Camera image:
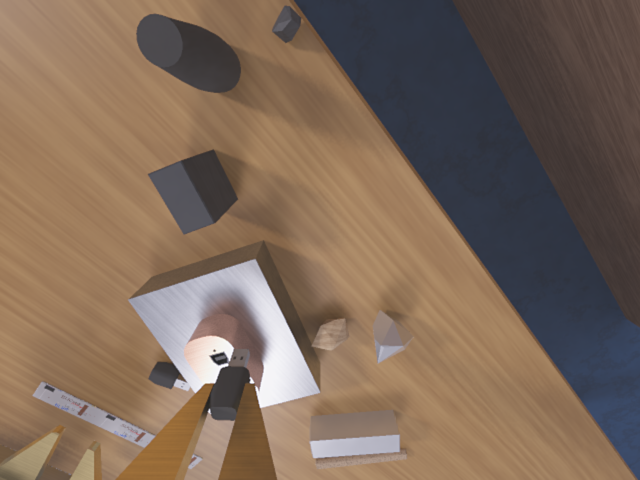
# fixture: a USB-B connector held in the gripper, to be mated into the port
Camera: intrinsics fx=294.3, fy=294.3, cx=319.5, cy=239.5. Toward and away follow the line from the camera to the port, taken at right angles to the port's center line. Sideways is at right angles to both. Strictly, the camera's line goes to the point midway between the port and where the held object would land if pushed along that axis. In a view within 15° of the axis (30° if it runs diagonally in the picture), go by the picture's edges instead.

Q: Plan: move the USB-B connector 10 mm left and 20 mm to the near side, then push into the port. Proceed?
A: No. That move goes the wrong way. Tilt the USB-B connector's tail end 7 degrees to the near side, pivoting on its tip. Turn it 19 degrees counterclockwise, as seen from its tail end. Move the USB-B connector 10 mm left and 20 mm to the far side. Then slide it straight in.
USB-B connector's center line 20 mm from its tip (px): [231, 389]
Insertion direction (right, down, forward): [0.00, -0.40, 0.92]
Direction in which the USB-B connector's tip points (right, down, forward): [0.03, -0.50, 0.86]
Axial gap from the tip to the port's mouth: 11 mm
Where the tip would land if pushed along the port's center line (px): [247, 338]
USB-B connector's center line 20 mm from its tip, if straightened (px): [231, 386]
